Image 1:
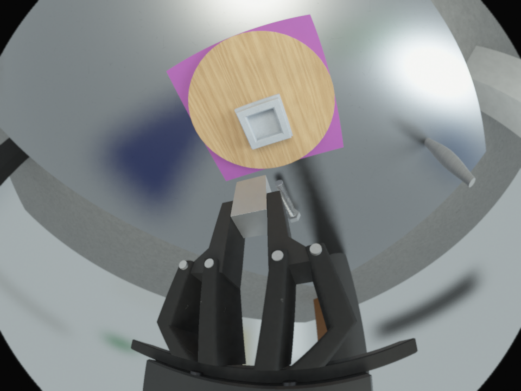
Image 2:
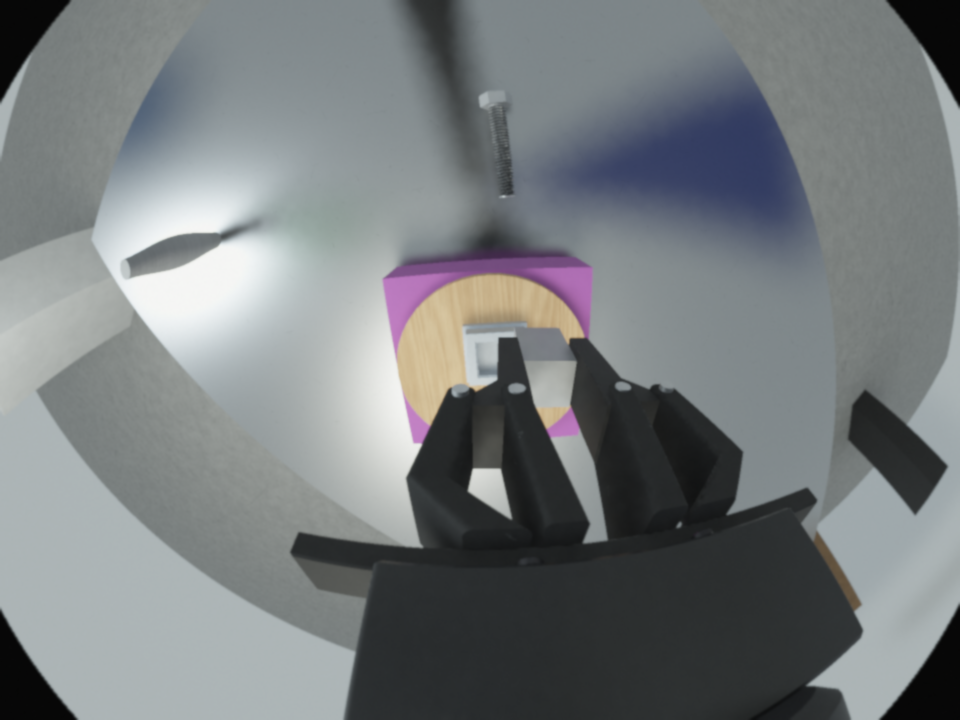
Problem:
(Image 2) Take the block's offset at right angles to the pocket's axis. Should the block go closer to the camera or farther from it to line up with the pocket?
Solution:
Farther

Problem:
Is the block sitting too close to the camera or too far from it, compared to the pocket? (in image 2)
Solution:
Too close

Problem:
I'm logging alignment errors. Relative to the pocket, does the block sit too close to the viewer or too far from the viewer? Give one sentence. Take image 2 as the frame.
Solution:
It sits too close to the viewer.

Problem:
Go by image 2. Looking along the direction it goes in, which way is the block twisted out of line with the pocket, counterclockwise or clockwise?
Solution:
It's twisted 3° clockwise out of line.

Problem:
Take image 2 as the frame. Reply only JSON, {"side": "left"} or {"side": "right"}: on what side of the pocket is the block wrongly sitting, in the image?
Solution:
{"side": "right"}
